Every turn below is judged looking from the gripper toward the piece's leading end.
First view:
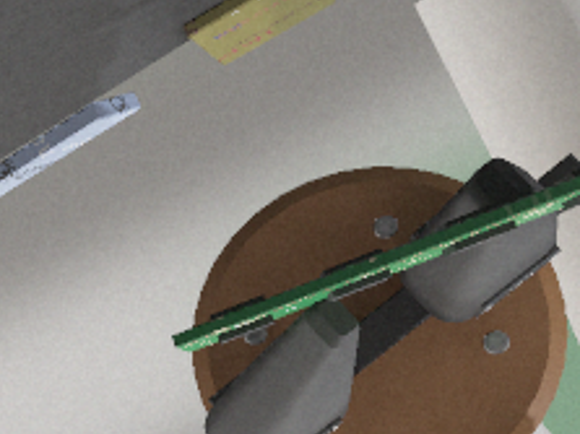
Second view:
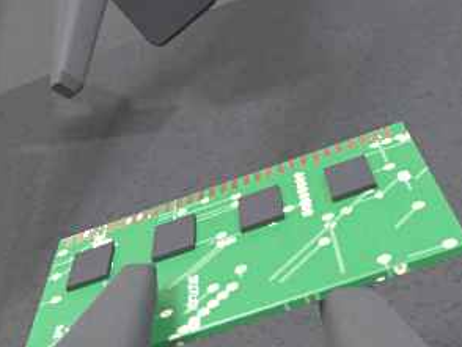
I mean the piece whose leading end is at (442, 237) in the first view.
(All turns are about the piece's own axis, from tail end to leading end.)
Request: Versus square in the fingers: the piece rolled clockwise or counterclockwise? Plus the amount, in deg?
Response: counterclockwise, 19°
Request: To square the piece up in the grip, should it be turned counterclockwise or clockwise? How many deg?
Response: clockwise, 19°
